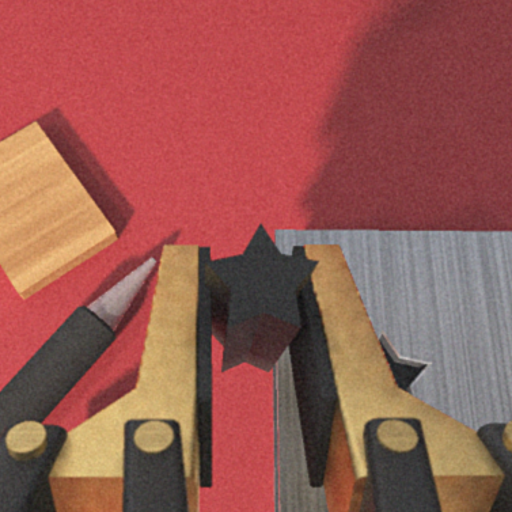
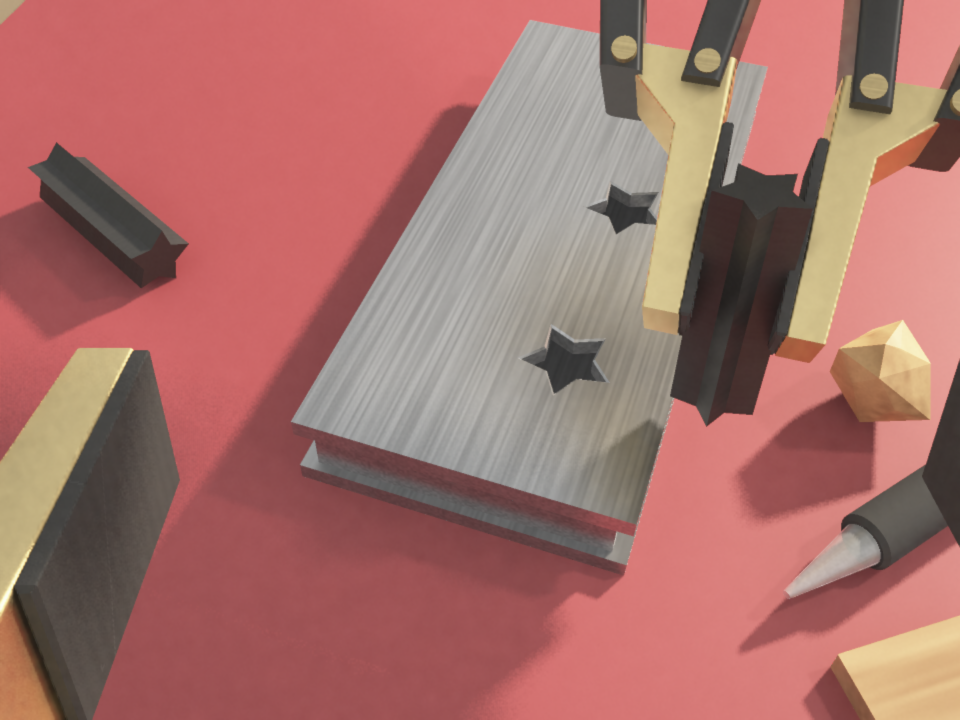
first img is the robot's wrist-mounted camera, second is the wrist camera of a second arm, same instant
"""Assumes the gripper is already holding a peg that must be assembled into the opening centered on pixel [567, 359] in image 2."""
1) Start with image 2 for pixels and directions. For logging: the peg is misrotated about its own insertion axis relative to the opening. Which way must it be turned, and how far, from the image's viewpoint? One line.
clockwise 1.6 degrees
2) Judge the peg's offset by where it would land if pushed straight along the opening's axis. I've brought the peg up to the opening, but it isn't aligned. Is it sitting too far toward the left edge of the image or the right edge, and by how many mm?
The right edge, 31 mm
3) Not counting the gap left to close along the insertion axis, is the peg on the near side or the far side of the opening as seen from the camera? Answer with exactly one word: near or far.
near
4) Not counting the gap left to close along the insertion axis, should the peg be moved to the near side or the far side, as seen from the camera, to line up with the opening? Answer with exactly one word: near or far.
far
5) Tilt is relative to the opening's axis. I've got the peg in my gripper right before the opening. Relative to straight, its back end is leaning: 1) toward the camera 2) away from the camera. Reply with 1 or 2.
2
